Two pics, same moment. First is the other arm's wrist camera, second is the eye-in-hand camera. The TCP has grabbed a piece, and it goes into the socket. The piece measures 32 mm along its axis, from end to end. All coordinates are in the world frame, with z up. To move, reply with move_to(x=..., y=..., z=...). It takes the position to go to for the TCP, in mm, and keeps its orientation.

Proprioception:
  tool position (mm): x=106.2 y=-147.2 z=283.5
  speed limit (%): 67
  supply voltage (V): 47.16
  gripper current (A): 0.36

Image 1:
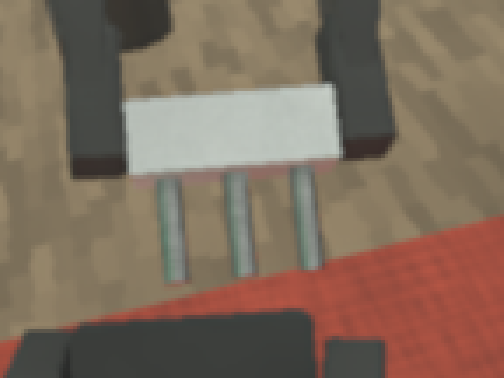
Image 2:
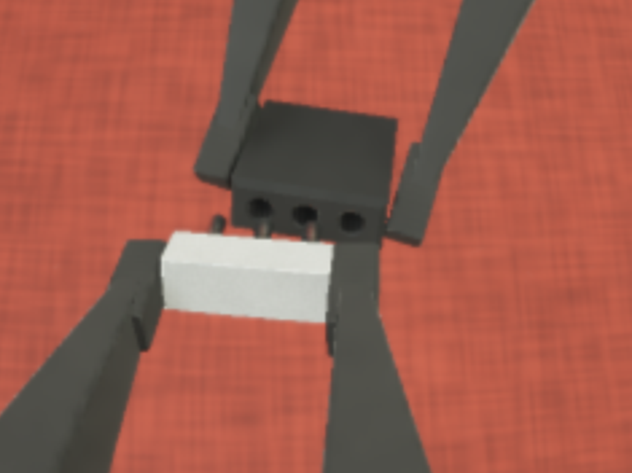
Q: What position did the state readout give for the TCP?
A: x=106.2 y=-147.2 z=283.5
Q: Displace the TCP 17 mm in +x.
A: move_to(x=123.2, y=-147.2, z=283.5)
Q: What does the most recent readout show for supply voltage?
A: 47.16 V
